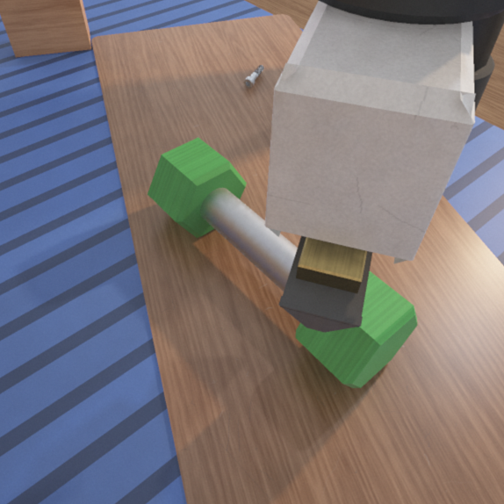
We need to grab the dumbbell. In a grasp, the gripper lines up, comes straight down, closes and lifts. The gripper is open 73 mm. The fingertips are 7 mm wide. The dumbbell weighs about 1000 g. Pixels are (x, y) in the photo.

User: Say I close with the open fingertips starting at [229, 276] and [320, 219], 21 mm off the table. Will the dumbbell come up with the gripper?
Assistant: Yes.
